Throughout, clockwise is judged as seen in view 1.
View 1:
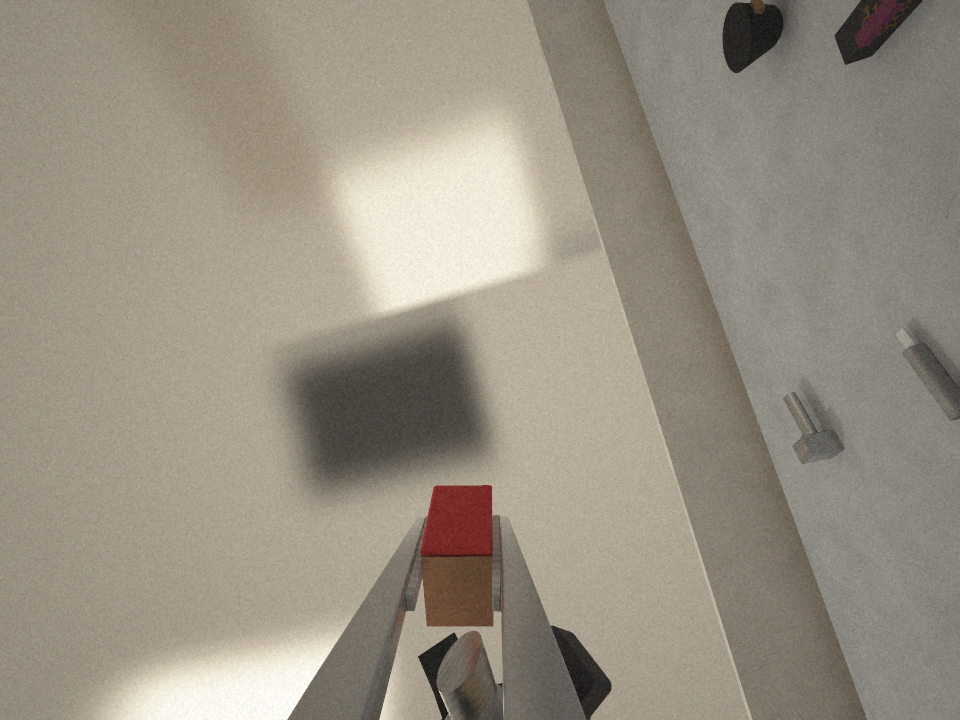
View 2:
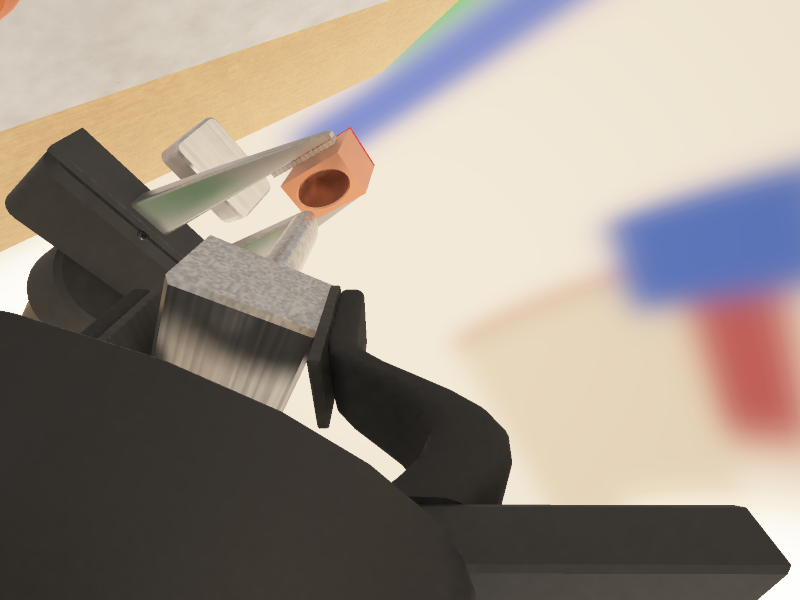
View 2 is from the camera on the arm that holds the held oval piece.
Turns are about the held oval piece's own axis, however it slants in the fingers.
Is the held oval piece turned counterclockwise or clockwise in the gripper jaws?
Counterclockwise
